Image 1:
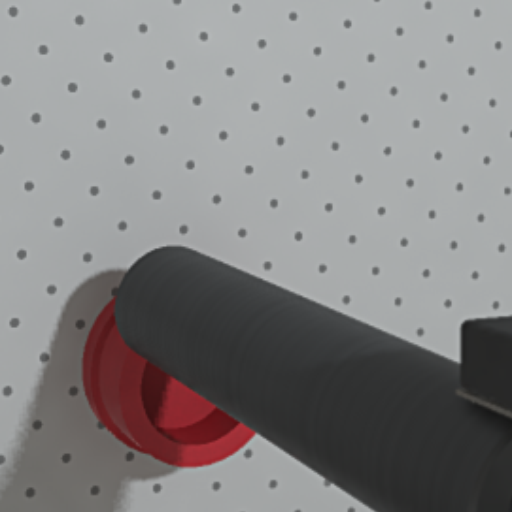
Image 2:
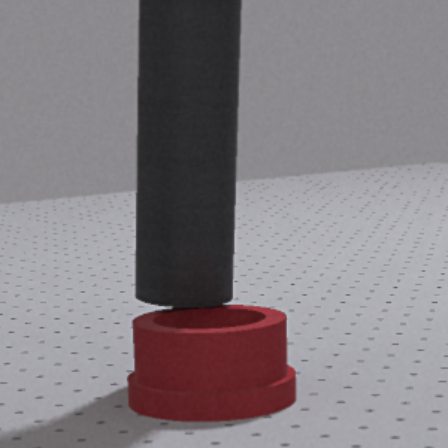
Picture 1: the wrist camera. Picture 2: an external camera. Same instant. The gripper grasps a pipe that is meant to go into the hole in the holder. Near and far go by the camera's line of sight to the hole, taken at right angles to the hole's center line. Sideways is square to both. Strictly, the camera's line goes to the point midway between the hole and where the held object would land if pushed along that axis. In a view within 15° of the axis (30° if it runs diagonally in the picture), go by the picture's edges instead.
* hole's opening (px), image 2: (209, 318)
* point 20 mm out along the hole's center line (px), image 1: (237, 406)
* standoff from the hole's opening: 0.002 m
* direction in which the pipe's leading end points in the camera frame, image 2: [-0.02, 0.97, 0.24]
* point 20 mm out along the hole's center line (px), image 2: (206, 239)
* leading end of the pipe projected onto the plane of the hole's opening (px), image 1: (165, 301)
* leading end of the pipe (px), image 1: (168, 303)
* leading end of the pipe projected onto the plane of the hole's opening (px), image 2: (184, 305)
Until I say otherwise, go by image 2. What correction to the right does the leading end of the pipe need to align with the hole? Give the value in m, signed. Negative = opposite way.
0.006
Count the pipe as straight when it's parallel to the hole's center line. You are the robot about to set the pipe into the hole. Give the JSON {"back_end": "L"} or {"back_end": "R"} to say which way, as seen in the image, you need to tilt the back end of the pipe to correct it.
{"back_end": "L"}
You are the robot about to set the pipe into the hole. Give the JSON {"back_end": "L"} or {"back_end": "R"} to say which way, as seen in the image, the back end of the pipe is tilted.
{"back_end": "R"}
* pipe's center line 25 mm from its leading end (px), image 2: (185, 204)
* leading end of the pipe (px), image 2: (183, 296)
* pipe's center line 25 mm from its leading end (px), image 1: (221, 331)
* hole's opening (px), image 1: (200, 382)
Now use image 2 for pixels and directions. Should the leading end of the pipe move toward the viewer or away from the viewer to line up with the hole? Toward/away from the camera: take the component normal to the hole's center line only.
toward
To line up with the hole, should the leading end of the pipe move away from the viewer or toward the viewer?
toward
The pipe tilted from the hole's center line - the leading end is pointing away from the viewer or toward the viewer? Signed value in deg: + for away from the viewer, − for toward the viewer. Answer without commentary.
3.1
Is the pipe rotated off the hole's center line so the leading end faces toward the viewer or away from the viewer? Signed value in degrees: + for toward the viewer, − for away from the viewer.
-3.1
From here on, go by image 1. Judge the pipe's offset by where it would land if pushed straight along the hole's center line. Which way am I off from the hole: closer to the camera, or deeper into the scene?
Closer to the camera.
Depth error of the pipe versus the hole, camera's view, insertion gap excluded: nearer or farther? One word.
nearer
